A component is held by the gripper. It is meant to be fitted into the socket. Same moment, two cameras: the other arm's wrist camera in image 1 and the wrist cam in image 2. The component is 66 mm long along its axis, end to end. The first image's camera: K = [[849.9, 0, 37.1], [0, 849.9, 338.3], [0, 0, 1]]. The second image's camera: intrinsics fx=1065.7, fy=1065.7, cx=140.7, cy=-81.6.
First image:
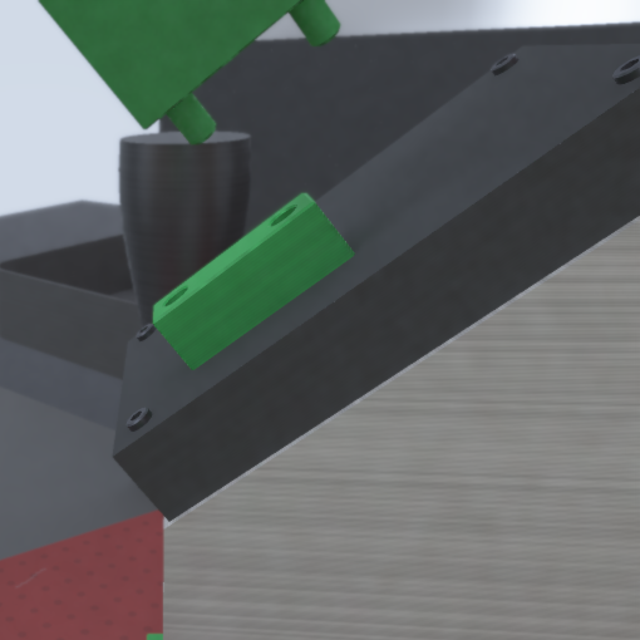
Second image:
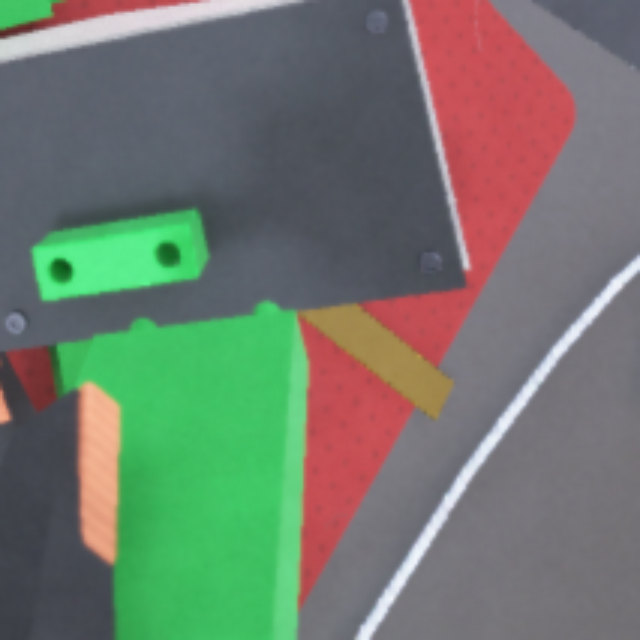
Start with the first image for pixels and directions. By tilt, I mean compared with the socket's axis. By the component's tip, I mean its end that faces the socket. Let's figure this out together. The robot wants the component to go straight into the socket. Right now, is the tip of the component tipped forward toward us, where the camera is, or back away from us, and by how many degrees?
Back away from us, 12 degrees.
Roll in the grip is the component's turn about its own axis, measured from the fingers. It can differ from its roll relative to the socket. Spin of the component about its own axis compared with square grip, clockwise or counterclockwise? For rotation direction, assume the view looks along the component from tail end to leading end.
Clockwise
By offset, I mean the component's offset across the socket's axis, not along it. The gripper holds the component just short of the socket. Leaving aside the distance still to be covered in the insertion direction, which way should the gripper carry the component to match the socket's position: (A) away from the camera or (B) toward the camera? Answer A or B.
A
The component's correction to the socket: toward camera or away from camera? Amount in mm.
Away from camera, 7 mm.
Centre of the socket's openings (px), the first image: [227, 256]
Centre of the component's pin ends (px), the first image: [264, 88]
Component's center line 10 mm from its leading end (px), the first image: [223, 32]
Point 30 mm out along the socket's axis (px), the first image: [106, 106]
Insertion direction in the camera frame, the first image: [0.65, 0.75, 0.15]
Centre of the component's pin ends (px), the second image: [205, 320]
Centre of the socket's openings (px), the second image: [113, 263]
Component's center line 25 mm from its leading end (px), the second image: [184, 423]
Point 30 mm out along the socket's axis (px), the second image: [63, 324]
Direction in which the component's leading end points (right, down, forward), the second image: [0.18, -0.20, 0.96]
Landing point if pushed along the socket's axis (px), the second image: [222, 284]
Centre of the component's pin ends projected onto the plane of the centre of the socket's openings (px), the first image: [339, 185]
